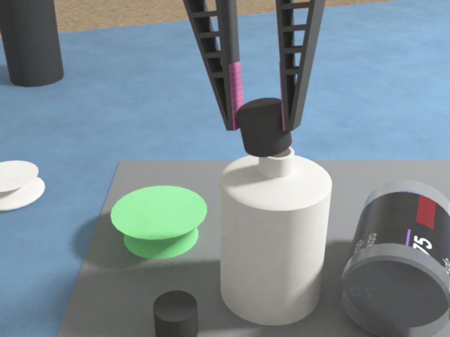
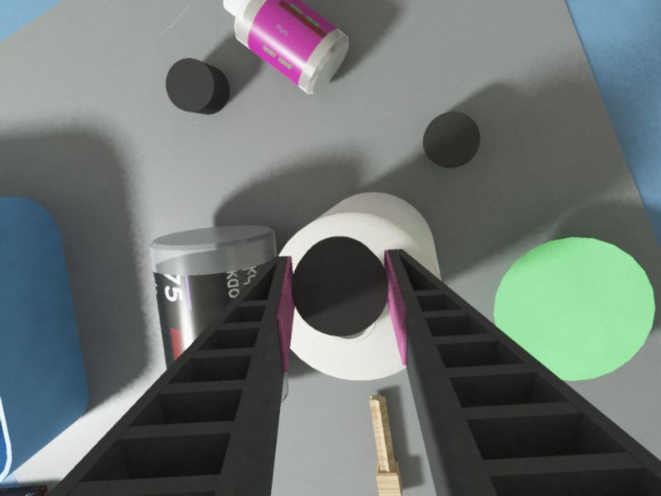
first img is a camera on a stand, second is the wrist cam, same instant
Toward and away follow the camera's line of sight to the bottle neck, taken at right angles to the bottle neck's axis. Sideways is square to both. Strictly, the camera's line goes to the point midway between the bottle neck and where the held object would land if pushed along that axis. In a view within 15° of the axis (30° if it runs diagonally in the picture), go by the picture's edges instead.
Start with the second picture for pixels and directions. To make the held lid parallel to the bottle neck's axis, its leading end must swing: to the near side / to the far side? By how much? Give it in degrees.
near side, 11°
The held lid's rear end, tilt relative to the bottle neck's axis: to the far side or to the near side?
near side
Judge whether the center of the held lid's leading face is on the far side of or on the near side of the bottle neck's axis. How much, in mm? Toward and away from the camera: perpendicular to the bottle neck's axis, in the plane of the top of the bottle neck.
near side, 15.1 mm
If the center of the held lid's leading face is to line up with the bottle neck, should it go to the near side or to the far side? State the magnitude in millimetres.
far side, 15.1 mm
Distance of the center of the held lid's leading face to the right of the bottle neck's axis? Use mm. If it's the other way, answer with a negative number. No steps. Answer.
-7.9
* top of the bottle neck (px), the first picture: (276, 150)
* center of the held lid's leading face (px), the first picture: (268, 144)
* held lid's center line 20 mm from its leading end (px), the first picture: (261, 112)
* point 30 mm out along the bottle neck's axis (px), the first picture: (278, 103)
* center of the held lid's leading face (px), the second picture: (339, 277)
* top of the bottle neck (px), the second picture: (347, 316)
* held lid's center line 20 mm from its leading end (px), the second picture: (339, 287)
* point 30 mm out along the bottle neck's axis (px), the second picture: (332, 351)
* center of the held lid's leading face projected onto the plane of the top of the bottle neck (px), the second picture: (344, 268)
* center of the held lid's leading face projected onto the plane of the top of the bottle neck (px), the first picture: (267, 163)
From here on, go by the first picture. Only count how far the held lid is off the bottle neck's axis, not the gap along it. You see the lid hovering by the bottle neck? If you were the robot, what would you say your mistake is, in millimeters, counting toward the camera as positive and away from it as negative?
+16.3 mm
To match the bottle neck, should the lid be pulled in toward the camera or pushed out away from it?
Pushed out
